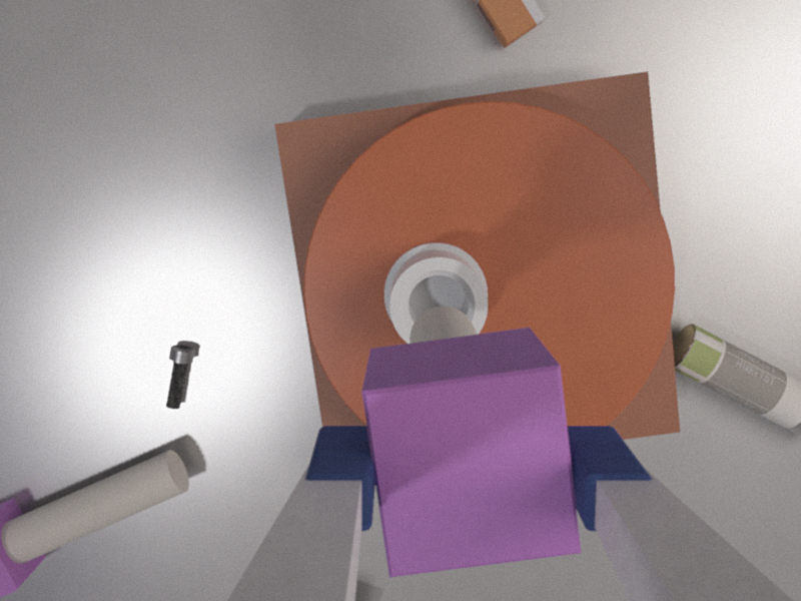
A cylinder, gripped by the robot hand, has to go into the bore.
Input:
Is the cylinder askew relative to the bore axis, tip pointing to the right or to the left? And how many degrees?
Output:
0°

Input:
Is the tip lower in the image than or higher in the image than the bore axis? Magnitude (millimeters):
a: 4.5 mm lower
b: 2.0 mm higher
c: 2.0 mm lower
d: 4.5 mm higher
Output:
c

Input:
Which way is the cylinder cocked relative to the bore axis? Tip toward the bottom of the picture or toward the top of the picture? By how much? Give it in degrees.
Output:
down, 1°

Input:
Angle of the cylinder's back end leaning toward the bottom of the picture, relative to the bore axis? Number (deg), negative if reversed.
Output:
-1

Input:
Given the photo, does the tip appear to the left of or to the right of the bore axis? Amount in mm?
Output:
left, 0.6 mm

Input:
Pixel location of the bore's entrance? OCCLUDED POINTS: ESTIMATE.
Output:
[438, 306]

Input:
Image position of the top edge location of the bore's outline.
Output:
[439, 276]

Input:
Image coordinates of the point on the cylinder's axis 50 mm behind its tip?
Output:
[453, 388]

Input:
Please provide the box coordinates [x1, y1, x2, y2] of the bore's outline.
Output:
[408, 276, 469, 335]

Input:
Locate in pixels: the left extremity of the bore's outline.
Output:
[408, 306]

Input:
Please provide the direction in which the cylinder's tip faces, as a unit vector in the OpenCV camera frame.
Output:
[0.01, -0.14, 0.99]

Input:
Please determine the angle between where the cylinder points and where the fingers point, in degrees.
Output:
2°

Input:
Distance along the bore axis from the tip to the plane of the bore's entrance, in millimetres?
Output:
Can't tell exactly from nearly end-on: about 22 to 48 mm. A side view would settle it.

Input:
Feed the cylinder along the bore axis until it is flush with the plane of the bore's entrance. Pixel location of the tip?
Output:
[436, 313]

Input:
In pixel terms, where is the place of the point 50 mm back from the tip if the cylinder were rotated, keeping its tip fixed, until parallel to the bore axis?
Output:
[455, 392]

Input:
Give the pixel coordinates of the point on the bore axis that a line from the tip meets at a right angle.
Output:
[445, 331]
